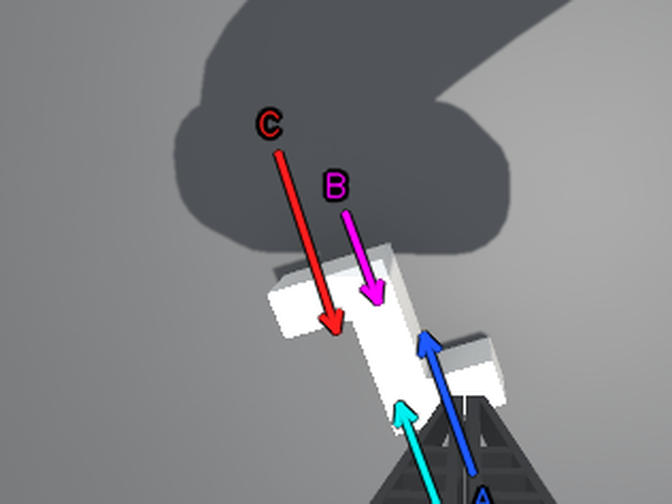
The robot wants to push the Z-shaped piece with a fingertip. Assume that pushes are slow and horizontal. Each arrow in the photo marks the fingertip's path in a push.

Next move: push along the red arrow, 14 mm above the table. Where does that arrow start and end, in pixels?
From (278, 153) to (336, 330)

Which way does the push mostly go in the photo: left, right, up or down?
down

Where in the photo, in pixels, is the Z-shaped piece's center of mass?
(392, 337)

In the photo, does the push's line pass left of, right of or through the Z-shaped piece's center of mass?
Left of it

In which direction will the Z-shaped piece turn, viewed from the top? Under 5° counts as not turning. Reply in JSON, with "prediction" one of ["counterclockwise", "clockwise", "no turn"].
{"prediction": "counterclockwise"}
